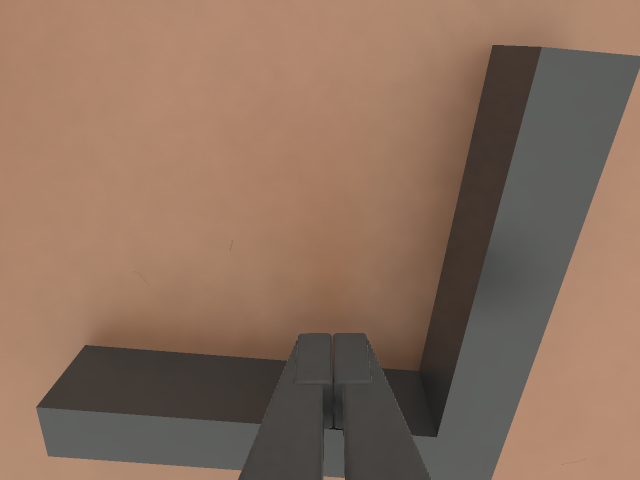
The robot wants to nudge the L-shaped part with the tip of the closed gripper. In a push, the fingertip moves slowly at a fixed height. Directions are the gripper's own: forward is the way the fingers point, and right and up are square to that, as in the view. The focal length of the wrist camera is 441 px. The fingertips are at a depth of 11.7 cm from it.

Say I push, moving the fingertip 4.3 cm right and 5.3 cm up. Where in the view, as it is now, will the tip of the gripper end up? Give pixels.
(532, 155)

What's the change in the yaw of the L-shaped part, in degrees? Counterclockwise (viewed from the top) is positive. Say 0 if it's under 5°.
-9

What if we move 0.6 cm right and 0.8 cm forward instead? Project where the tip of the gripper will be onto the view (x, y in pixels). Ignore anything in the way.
(354, 335)

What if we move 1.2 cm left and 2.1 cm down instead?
(291, 414)
